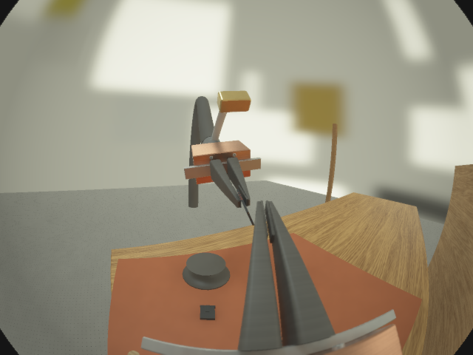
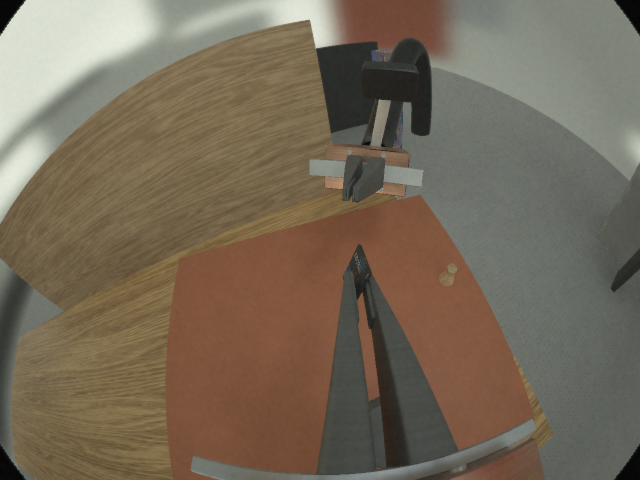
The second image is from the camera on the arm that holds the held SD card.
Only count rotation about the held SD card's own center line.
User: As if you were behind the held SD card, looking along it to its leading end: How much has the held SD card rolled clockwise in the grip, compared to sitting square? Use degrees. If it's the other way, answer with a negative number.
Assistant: 20
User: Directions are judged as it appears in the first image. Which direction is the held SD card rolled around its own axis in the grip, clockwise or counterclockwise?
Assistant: counterclockwise
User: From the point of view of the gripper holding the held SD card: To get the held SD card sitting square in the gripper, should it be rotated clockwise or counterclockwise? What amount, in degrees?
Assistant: counterclockwise, 20 degrees
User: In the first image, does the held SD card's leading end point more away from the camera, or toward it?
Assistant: toward
